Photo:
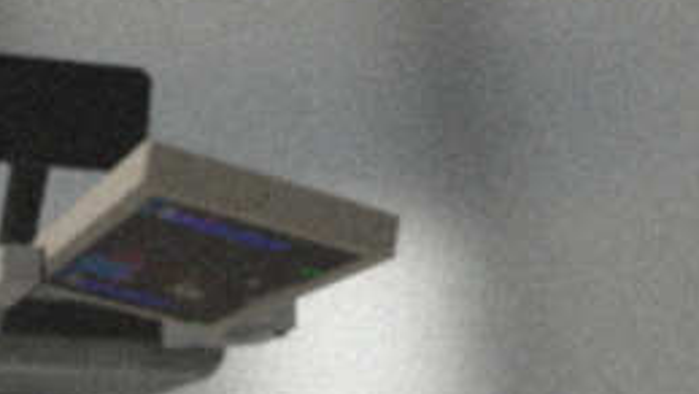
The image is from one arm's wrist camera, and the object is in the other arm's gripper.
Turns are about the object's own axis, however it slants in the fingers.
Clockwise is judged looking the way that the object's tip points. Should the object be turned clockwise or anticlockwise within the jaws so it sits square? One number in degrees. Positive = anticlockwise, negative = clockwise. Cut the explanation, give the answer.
-11
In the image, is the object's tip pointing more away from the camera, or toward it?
toward
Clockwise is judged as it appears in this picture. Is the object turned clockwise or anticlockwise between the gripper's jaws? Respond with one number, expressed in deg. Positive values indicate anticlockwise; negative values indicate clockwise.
-11
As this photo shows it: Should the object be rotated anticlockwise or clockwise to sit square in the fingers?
anticlockwise
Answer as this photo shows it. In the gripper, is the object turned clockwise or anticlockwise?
clockwise
